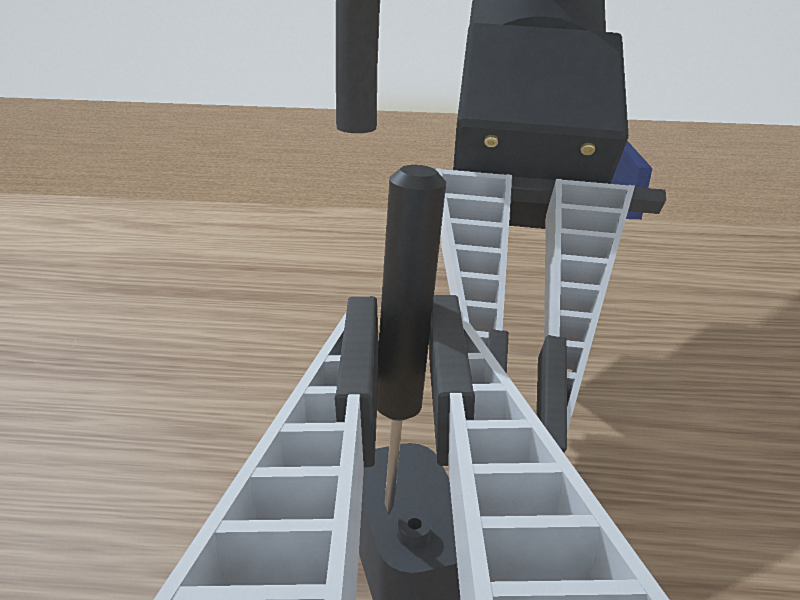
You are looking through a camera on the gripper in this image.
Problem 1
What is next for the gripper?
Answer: Swing the gripped object's back end 3° to the left, pivoting on its bottom. Shift the gripped object 7 mm to the right and 3 mm toward the viewer. Then guide it straight in.
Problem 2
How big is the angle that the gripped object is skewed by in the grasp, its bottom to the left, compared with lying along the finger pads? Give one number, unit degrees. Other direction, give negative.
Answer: 5
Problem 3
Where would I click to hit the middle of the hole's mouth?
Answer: (414, 523)
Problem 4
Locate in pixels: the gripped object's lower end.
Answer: (388, 514)
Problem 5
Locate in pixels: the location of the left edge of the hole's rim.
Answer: (407, 523)
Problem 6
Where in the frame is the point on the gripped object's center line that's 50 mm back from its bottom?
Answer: (402, 358)
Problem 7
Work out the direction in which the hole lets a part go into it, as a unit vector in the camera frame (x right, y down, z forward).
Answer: [-0.02, 0.87, 0.48]
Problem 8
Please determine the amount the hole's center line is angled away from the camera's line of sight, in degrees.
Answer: 42°
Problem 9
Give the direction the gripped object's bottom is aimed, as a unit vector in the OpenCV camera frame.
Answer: [-0.07, 0.87, 0.48]
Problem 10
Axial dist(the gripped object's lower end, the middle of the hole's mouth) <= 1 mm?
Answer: yes
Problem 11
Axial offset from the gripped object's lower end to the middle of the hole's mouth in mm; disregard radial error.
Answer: 0 mm
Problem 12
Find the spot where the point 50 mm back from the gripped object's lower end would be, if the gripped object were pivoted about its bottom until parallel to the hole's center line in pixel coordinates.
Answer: (391, 358)
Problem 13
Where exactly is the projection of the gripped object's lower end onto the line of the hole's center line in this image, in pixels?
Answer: (414, 523)
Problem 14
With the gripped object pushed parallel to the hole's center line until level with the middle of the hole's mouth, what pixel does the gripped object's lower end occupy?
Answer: (388, 514)
